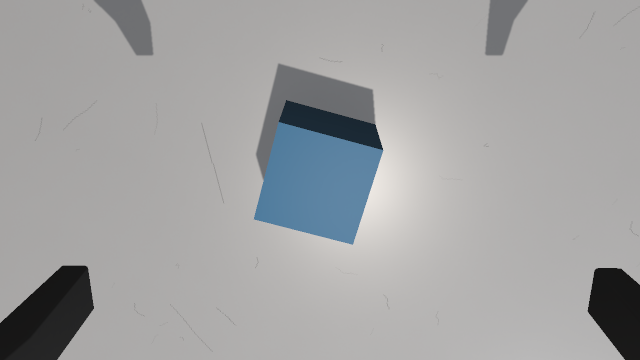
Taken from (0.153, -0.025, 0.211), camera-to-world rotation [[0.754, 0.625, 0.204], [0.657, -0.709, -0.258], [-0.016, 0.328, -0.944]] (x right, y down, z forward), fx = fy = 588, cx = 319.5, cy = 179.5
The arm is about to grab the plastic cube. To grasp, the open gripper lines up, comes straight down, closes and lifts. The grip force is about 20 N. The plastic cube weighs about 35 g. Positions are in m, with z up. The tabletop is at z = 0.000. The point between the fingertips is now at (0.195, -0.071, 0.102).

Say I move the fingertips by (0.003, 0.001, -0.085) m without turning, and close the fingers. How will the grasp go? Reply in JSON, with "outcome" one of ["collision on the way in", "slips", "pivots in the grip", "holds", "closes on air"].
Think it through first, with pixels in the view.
Open fingertips: (194, 169) and (495, 169)
Their height above the table: 0.018 m
Way in: clear.
The fingers overlap it by 0.016 m from their tips.
Width at the pads: 0.035 m
Once gripped, the pads press on it about 10° from head-on.
Weight: about 35 g
Center of mass: (318, 169), 0.000 m horizontally from the middle of where it's gripped
The pads can hold that.
Answer: {"outcome": "holds"}

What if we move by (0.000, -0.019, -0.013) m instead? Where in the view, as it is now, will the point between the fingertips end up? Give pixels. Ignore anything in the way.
(284, 315)
